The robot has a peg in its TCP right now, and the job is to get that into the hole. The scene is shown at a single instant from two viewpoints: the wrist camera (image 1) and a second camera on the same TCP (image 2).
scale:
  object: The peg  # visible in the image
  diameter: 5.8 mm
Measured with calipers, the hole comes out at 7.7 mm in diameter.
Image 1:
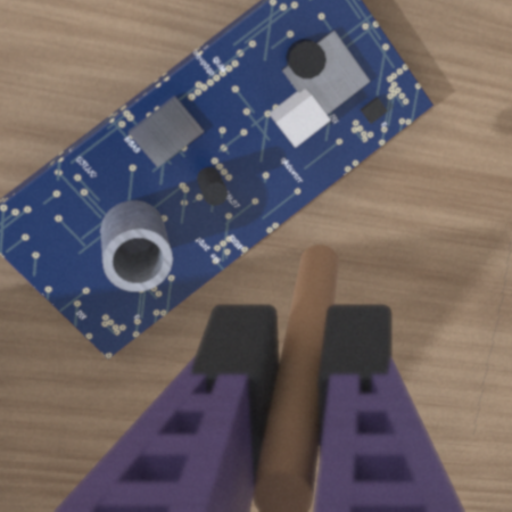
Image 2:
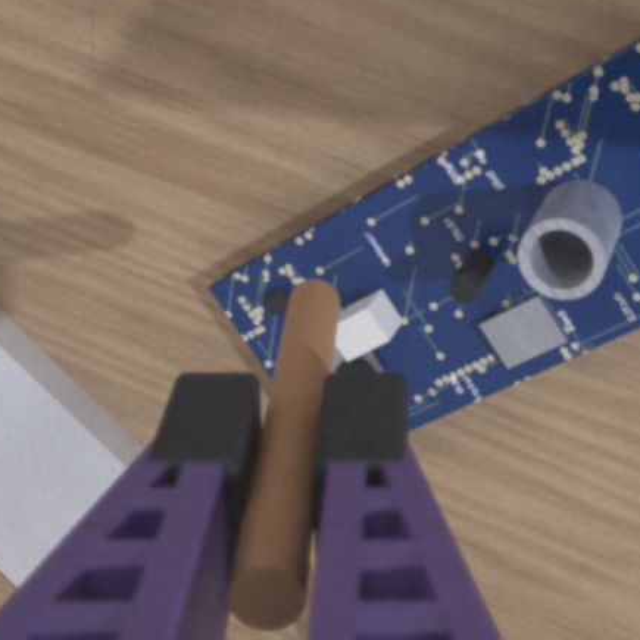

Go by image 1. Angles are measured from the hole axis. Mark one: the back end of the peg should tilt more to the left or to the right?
right

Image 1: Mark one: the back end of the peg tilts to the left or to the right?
left
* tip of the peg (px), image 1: [319, 262]
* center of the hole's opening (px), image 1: [138, 260]
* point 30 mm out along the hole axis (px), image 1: [152, 349]
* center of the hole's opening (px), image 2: [561, 259]
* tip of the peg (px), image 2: [314, 302]
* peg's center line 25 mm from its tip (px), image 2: [297, 410]
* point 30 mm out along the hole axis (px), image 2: [503, 380]
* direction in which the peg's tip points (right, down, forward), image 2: [0.00, -0.35, 0.94]
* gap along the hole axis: 14.7 mm
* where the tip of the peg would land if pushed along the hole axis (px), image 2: [357, 253]
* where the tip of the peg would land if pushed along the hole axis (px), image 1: [298, 227]

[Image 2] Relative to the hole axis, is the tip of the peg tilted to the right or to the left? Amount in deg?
17° left

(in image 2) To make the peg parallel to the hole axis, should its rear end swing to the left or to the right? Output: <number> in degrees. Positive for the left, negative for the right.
+17
